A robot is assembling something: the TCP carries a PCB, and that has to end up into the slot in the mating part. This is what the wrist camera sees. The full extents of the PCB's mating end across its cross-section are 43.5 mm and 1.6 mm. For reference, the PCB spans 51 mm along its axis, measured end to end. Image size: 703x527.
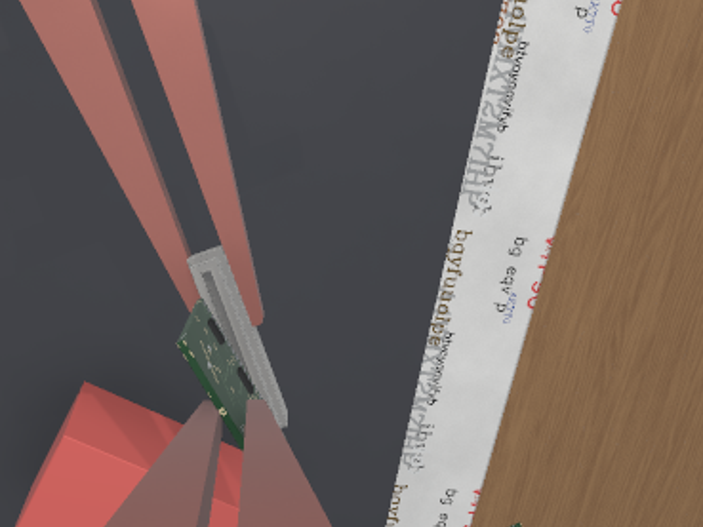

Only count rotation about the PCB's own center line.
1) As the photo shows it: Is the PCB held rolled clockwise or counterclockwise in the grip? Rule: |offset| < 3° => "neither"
counterclockwise

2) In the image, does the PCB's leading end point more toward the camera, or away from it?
away
